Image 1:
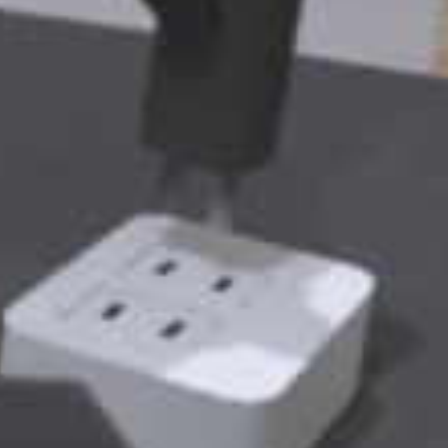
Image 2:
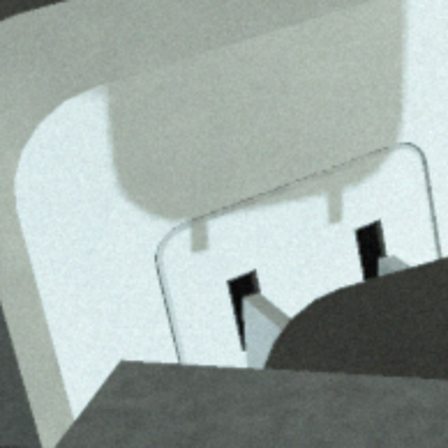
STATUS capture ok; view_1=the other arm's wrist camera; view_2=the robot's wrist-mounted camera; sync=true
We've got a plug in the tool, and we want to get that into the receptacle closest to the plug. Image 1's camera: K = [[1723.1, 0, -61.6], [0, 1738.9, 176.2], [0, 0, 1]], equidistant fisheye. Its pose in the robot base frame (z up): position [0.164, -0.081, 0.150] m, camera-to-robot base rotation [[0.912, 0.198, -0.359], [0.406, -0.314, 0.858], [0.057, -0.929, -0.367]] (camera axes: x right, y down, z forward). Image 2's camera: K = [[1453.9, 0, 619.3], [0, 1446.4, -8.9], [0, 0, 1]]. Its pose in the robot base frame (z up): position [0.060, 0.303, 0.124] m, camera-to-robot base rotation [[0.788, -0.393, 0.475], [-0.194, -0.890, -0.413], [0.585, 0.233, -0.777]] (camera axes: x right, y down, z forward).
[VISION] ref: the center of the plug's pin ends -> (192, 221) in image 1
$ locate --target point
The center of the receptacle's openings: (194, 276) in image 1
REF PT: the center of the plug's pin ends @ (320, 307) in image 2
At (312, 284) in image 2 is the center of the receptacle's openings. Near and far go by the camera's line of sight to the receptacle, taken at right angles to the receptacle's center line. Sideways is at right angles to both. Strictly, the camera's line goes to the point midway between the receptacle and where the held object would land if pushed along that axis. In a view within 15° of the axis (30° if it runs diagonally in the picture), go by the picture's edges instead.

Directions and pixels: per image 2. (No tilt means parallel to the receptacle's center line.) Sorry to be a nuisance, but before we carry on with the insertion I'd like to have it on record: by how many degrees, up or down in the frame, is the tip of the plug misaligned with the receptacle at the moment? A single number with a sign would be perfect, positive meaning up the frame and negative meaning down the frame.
-3.1°
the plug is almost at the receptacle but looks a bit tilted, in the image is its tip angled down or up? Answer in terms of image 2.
its tip is angled down.
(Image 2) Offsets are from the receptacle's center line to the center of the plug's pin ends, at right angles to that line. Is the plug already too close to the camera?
Yes
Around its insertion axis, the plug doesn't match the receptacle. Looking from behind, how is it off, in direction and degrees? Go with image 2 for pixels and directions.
Clockwise by 9.0°
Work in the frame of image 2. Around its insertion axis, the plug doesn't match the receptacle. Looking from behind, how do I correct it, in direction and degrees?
Counter-clockwise by 9.0°
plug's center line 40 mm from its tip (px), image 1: (226, 31)
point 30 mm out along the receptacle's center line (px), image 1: (211, 135)
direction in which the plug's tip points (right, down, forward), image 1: [-0.11, 0.92, 0.37]
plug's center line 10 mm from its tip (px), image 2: (377, 352)
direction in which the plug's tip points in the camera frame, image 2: [-0.62, -0.20, 0.76]
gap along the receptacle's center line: 9.8 mm
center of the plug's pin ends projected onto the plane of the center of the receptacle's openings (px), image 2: (274, 264)
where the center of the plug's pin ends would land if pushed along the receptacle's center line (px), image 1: (187, 266)
